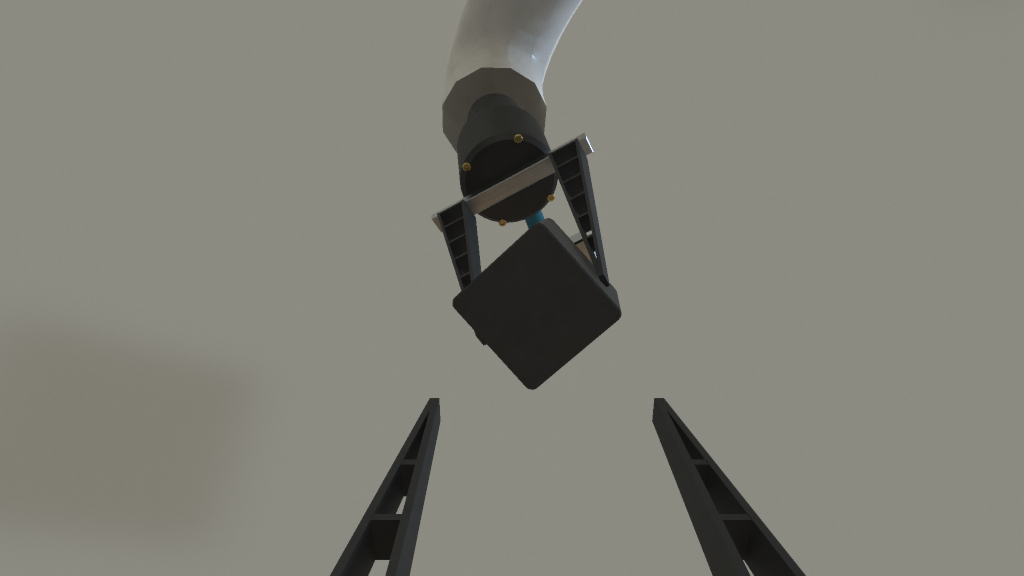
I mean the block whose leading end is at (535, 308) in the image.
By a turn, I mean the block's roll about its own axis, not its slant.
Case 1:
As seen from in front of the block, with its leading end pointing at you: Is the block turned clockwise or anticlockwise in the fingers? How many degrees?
Anticlockwise, 15°
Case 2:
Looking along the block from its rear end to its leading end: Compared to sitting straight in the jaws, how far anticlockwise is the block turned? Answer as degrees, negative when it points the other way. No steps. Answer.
-15
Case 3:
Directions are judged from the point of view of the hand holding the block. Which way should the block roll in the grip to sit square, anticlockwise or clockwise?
Anticlockwise
